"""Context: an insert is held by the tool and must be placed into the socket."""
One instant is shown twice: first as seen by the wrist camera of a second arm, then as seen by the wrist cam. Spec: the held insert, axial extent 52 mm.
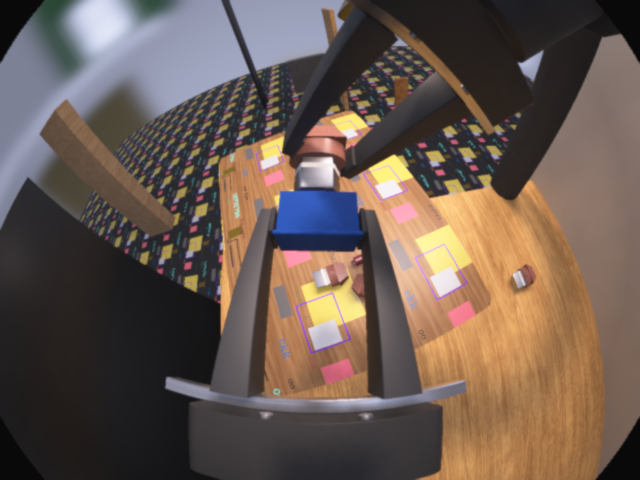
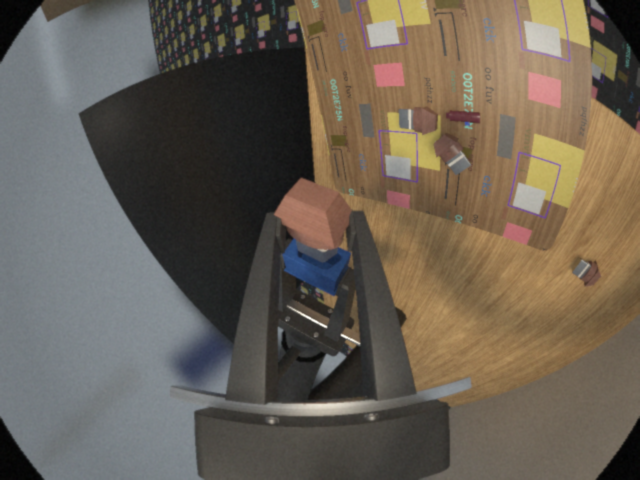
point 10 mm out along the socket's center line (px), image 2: (316, 245)
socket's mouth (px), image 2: (316, 253)
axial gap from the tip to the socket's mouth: 5.7 mm
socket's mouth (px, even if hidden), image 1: (318, 202)
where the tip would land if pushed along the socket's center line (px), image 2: (314, 254)
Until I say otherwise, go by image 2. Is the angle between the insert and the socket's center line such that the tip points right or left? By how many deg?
0°
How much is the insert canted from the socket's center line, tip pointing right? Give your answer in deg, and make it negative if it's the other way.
0
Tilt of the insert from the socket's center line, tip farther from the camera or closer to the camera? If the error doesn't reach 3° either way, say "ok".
ok
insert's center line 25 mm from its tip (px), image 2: (313, 227)
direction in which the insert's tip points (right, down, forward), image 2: [0.00, 0.54, 0.84]
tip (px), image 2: (314, 250)
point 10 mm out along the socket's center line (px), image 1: (318, 187)
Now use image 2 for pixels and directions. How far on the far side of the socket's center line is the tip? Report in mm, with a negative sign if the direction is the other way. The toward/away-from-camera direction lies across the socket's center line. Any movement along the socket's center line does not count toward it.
-0.7
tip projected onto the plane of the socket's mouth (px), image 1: (316, 200)
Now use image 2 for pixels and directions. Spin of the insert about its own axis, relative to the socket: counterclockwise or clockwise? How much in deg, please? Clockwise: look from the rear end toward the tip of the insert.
0°
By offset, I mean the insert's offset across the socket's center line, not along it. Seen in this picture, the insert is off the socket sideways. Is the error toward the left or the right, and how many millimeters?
Toward the left, 1.5 mm
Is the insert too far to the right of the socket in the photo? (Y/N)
N
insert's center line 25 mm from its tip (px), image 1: (317, 159)
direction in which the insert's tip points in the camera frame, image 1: [-0.01, 0.93, -0.36]
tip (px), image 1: (316, 192)
